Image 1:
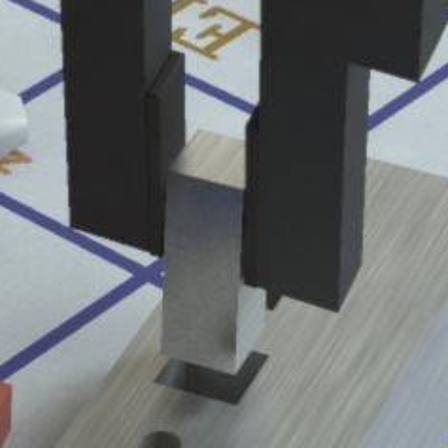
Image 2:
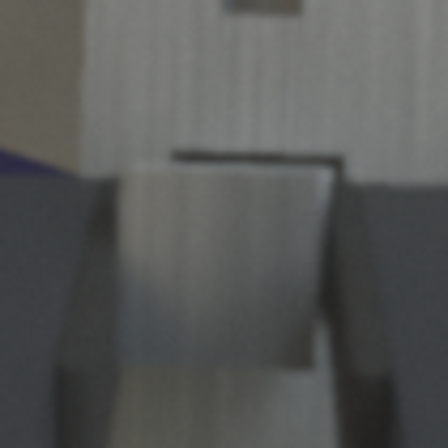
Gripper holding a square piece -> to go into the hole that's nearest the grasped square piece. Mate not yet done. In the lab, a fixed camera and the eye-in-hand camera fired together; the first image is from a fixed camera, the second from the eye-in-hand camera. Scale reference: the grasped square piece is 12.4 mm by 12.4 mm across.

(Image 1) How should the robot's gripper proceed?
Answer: It's lined up and straight, so guide it straight in.
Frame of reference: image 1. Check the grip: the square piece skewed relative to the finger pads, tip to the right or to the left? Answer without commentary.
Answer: Right
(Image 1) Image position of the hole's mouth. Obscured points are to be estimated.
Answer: [211, 368]
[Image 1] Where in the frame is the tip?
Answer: [212, 342]
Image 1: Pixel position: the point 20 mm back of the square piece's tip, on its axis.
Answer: [217, 237]
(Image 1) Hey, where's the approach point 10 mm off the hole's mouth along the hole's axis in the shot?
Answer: [214, 317]
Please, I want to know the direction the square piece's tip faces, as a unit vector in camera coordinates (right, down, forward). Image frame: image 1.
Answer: [-0.04, 0.89, 0.45]
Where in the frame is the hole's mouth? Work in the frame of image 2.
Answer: [255, 239]
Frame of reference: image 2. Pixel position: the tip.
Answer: [252, 244]
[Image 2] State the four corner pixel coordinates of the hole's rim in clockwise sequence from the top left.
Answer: [171, 149], [346, 154], [341, 330], [165, 324]
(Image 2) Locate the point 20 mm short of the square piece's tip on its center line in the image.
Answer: [234, 257]
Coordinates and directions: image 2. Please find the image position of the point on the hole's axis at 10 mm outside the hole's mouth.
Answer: [248, 245]
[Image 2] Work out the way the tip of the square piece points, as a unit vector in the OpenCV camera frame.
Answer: [0.06, 0.06, 1.00]
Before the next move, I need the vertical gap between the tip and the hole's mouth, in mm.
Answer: 5.2
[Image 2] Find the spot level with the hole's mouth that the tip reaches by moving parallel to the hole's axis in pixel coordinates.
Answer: [255, 242]
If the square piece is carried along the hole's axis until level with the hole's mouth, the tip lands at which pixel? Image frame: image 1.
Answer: [211, 369]
